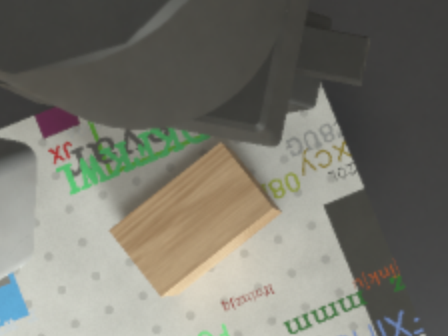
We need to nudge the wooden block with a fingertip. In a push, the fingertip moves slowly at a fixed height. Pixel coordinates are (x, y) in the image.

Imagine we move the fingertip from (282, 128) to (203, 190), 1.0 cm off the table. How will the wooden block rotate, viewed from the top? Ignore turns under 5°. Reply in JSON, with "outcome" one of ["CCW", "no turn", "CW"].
{"outcome": "CCW"}
